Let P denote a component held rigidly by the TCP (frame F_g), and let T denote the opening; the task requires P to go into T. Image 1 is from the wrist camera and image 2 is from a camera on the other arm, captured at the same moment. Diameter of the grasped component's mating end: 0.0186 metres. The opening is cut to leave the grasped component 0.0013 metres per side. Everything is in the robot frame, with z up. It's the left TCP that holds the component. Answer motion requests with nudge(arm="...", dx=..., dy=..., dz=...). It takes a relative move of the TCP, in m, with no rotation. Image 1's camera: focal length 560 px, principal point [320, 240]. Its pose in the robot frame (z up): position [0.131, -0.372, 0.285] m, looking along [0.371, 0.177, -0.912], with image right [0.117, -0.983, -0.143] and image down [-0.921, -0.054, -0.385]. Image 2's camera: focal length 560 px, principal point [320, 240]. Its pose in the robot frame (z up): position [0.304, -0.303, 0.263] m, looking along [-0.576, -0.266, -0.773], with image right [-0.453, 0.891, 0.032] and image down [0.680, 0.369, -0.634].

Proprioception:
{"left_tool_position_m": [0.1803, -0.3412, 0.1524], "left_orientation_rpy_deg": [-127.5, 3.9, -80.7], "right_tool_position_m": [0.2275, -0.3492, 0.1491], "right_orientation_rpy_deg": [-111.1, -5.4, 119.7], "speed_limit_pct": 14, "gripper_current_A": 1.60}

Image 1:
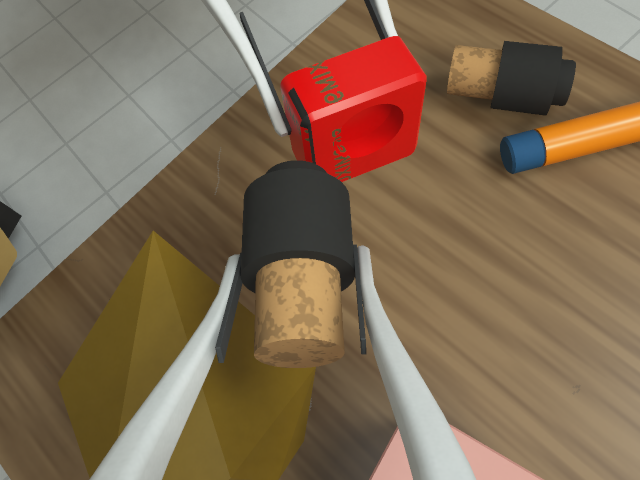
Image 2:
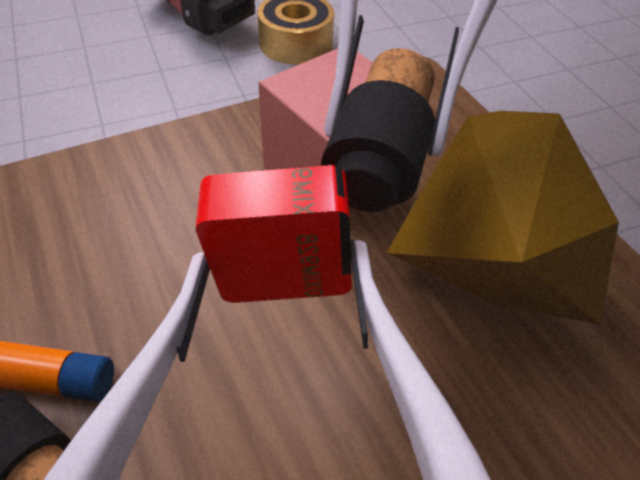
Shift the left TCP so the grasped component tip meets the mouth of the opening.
nudge(arm="left", dx=0.0160, dy=-0.0185, dz=-0.0001)
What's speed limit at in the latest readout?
14%
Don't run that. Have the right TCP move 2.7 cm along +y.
nudge(arm="right", dx=0.0000, dy=0.0270, dz=0.0000)
